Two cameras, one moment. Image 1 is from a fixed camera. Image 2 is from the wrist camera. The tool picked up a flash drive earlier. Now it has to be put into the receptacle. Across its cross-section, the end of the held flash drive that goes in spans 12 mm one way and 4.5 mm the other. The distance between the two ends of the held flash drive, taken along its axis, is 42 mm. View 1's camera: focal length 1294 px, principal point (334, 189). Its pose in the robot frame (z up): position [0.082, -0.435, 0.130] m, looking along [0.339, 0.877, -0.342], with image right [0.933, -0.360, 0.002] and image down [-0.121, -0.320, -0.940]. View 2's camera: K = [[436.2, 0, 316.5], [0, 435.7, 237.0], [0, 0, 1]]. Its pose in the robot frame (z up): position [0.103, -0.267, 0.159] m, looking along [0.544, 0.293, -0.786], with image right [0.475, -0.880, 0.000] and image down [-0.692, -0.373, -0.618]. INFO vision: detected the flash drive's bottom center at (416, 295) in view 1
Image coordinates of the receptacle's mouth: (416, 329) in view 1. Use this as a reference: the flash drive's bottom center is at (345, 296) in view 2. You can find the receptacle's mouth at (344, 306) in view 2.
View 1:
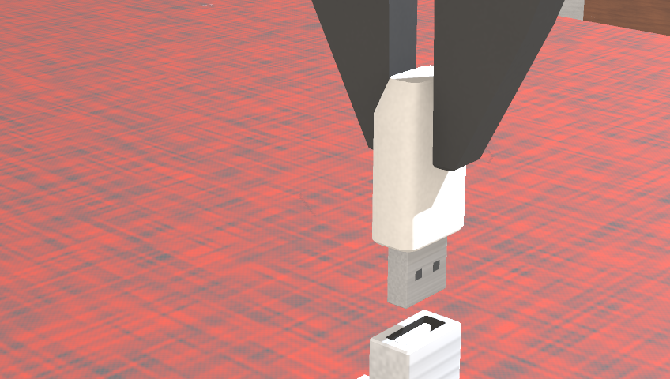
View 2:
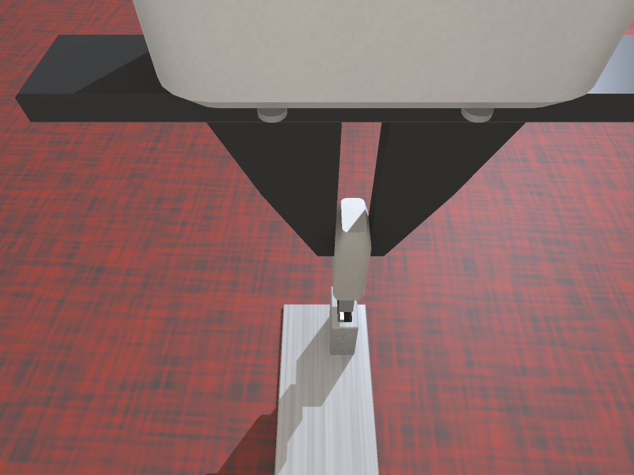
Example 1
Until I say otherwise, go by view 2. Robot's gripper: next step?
It's lined up and straight, so guide it straight in.

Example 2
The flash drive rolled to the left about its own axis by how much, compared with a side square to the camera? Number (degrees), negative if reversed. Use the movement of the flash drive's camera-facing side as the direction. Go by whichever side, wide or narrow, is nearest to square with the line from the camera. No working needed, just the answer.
-7.3
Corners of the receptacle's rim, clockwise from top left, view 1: (384, 337), (425, 315), (446, 322), (406, 345)
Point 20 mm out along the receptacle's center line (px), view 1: (418, 228)
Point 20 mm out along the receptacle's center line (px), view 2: (347, 274)
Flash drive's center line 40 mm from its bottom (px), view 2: (353, 218)
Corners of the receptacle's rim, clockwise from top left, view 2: (336, 290), (350, 290), (352, 322), (337, 322)
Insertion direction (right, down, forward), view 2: [0.00, 0.62, 0.79]
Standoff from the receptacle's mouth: 7 mm
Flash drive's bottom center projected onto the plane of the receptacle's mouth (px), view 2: (344, 306)
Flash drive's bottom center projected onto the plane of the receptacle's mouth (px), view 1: (415, 330)
